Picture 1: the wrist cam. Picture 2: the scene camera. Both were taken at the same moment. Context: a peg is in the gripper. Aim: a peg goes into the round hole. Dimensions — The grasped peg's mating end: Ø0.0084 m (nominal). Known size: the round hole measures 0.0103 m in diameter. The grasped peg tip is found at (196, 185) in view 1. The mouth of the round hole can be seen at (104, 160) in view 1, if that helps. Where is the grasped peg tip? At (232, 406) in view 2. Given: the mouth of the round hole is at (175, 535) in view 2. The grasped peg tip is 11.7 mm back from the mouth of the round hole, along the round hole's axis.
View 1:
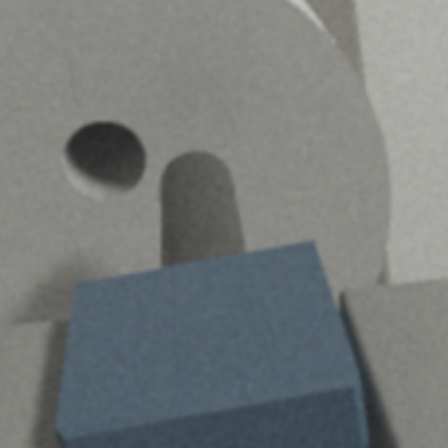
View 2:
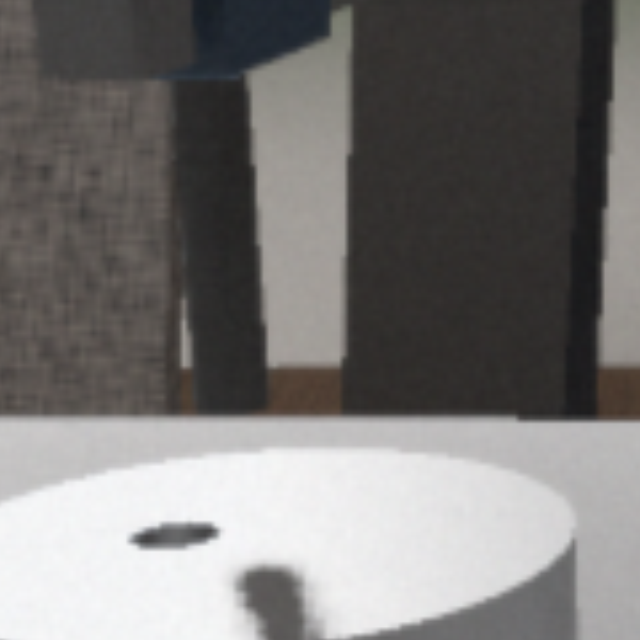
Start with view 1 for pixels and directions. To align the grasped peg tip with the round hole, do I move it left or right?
left
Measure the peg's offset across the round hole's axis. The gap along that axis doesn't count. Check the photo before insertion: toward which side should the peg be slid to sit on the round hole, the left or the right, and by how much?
The left, 11 mm
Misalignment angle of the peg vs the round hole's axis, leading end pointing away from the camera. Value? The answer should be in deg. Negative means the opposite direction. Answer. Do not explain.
0
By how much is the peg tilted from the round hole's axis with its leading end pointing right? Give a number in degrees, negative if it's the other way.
1
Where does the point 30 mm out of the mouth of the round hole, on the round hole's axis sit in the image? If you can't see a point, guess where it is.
(98, 267)
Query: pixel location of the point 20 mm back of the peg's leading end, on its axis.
(204, 263)
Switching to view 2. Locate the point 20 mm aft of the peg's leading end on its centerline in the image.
(219, 226)
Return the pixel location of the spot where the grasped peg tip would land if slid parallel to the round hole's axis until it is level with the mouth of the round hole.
(238, 508)
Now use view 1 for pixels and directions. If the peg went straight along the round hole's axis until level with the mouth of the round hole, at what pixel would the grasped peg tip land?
(190, 150)
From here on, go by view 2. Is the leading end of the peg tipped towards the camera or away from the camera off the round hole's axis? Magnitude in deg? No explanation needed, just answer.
1° away
